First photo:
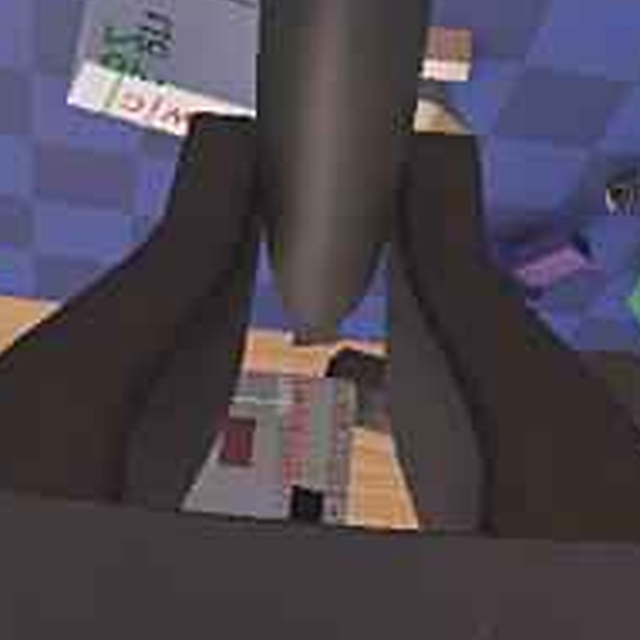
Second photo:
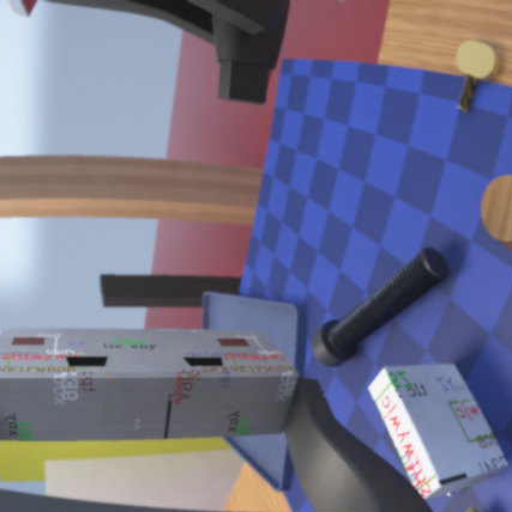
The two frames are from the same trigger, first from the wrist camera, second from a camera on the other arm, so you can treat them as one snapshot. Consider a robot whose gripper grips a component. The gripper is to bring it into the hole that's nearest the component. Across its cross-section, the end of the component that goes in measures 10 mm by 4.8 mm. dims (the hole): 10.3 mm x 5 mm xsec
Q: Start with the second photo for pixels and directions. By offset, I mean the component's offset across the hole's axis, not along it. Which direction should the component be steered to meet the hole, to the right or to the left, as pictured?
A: It should be steered to the left.
